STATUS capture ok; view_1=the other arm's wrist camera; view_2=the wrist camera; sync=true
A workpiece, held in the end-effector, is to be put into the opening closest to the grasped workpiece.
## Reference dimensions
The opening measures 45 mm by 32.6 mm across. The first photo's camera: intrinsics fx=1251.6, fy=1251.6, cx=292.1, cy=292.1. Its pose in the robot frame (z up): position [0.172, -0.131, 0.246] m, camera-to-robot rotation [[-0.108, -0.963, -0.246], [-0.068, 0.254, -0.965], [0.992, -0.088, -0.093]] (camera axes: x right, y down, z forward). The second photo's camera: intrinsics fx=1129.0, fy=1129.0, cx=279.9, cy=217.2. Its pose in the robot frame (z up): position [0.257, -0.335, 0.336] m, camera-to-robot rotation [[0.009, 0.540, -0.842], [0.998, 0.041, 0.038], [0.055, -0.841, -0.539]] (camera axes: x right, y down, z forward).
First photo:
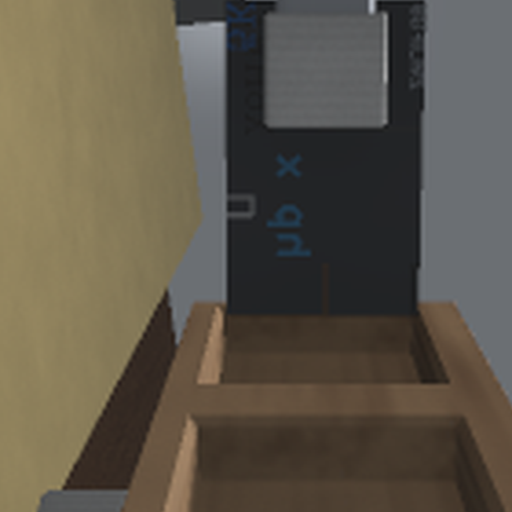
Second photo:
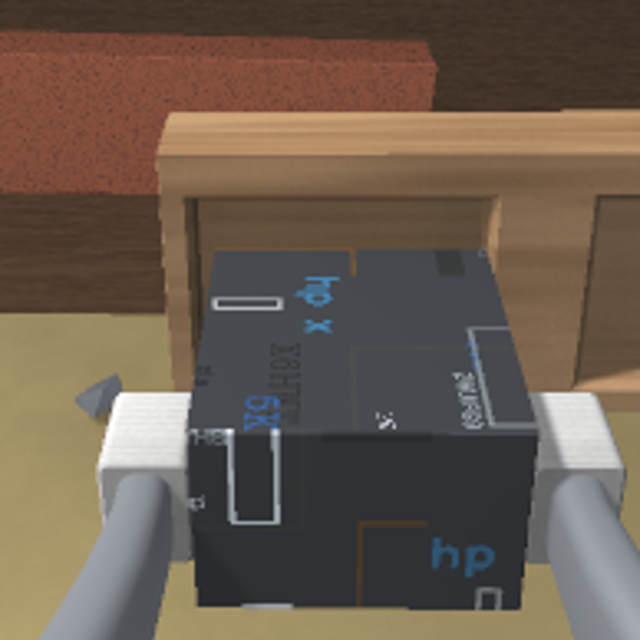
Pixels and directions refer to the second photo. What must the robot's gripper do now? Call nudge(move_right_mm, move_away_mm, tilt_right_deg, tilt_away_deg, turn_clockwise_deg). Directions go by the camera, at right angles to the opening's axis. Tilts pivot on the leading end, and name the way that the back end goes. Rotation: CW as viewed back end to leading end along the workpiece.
nudge(-1.1, -0.2, 0, 0, 0)

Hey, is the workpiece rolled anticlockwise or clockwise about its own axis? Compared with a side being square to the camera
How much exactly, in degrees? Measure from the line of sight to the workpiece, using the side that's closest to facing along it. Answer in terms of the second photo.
Clockwise, 3°

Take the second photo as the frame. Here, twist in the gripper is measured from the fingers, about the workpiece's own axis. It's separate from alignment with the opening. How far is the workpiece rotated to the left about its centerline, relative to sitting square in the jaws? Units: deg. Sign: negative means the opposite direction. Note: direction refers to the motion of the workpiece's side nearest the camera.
0
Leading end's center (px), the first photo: (320, 287)
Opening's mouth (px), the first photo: (320, 339)
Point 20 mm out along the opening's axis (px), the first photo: (320, 213)
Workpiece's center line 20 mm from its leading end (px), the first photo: (320, 157)
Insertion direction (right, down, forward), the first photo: [0.00, 0.98, 0.22]
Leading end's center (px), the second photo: (349, 327)
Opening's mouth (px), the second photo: (340, 297)
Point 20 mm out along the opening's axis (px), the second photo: (344, 369)
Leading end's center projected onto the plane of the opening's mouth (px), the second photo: (347, 297)
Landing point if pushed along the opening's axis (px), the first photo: (319, 341)
